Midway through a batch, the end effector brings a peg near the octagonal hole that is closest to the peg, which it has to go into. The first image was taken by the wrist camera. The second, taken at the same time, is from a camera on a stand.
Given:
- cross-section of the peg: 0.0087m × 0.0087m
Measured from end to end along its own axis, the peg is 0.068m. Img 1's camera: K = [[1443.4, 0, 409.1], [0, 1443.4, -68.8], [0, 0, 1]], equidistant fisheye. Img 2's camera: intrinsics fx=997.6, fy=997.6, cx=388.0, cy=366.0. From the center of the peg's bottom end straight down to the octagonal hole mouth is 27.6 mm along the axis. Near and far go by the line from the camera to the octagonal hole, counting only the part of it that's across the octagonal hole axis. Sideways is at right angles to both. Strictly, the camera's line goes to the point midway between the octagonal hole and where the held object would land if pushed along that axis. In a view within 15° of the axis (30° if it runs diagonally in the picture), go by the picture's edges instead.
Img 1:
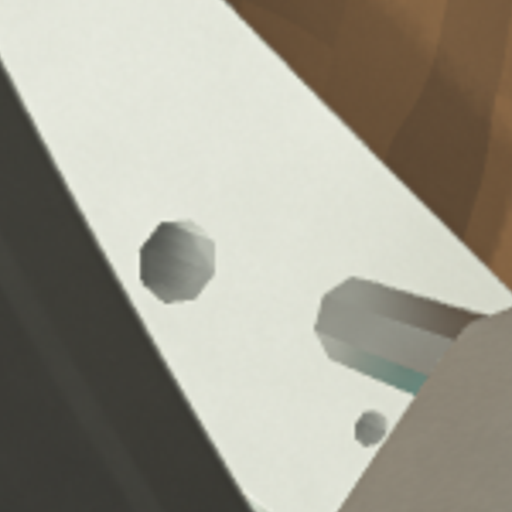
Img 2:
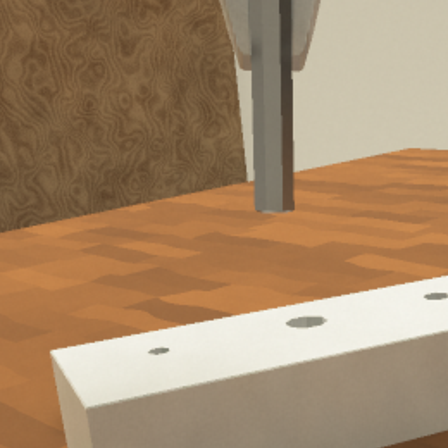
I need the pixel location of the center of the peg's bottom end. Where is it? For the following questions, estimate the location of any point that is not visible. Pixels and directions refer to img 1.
(354, 320)
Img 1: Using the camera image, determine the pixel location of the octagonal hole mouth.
(177, 261)
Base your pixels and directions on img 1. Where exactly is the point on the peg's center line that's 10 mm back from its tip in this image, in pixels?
(401, 337)
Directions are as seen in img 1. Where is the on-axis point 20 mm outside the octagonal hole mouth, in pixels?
(261, 292)
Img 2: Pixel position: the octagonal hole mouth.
(306, 321)
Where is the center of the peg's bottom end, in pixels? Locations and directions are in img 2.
(274, 211)
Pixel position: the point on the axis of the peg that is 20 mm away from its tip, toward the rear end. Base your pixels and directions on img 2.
(272, 118)
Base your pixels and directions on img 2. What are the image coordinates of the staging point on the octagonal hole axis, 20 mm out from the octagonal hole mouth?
(298, 238)
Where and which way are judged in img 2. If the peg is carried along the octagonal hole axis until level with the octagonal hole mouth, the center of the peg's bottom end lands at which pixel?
(286, 329)
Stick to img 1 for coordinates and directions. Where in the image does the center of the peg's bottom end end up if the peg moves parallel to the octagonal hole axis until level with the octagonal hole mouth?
(228, 275)
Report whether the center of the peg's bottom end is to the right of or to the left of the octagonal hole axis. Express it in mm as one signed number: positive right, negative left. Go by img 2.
-5
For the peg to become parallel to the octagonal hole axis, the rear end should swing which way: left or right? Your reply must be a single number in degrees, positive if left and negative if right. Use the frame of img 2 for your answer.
5
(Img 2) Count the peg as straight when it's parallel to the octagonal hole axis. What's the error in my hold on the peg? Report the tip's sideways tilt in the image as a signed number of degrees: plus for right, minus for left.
-5°
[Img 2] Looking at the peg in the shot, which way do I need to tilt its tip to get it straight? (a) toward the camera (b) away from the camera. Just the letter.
b
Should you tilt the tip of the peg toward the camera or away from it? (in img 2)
away
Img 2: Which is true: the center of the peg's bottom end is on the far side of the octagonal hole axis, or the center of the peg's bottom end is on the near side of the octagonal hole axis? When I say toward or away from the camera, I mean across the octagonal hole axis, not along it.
near side
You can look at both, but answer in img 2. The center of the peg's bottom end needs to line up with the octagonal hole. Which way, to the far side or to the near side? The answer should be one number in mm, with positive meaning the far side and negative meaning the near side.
5
